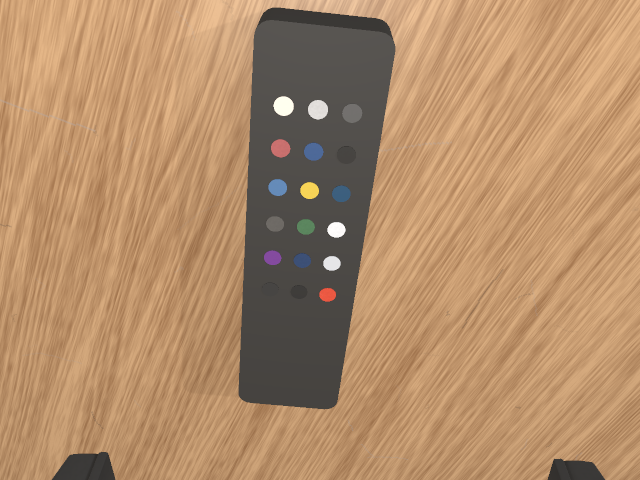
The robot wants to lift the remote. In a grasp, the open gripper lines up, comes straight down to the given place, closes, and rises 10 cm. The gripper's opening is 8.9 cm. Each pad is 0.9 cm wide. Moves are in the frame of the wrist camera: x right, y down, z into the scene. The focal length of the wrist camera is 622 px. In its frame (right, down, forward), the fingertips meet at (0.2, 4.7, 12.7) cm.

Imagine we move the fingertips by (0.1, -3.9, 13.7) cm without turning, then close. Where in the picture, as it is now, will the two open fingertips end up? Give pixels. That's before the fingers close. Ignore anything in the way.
(222, 257) and (431, 259)

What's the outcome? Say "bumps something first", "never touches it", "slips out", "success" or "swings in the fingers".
success
